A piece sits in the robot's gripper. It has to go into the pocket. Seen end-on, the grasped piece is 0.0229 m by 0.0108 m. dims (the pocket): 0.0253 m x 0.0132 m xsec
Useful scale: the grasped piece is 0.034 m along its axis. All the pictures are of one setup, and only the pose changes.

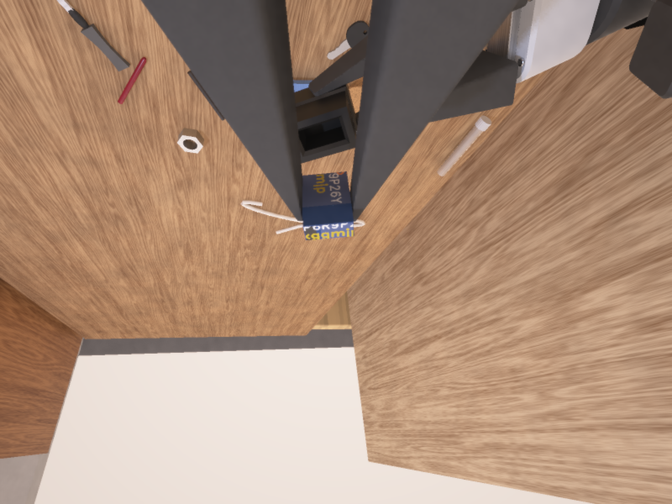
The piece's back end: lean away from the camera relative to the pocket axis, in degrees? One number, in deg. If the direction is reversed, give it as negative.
+6
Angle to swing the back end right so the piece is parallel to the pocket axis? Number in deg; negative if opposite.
-3
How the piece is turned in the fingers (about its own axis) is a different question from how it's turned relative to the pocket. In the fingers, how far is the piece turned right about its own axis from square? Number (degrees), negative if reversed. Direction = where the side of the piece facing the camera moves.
-5
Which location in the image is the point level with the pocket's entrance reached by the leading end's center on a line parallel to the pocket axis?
(325, 148)

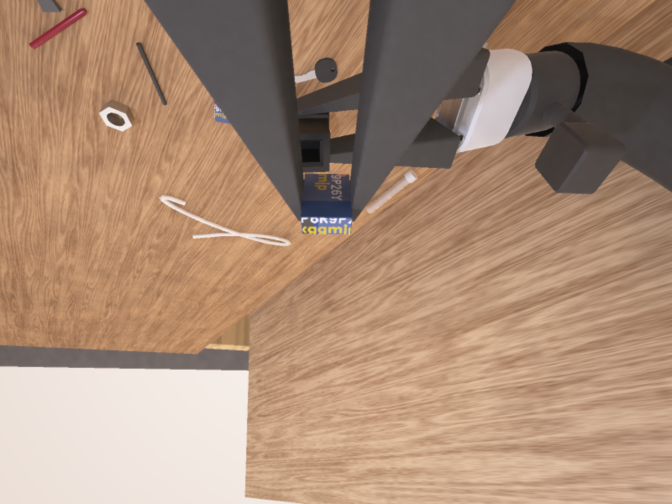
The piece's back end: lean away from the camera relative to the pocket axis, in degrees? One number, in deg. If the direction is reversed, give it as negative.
+1
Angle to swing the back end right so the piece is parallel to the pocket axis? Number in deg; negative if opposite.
+6
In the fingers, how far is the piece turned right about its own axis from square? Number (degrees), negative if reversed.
0
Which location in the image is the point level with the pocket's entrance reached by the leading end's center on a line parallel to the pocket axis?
(322, 155)
